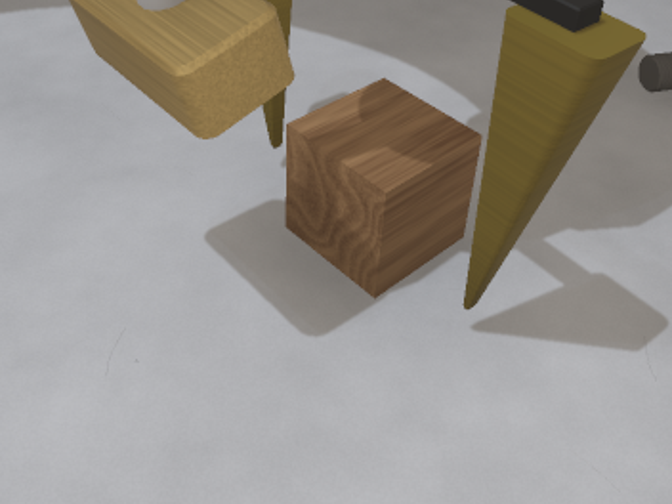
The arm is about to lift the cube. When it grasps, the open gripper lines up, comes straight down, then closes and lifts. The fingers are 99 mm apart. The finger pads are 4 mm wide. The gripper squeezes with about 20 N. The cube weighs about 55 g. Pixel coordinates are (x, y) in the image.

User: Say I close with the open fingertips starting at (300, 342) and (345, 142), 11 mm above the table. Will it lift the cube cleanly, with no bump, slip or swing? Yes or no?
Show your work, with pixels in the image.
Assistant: Way in: clear.
The fingers overlap it by 35 mm from their tips.
They meet a corner or a slope.
That's too steep for friction to hold.
Answer: No
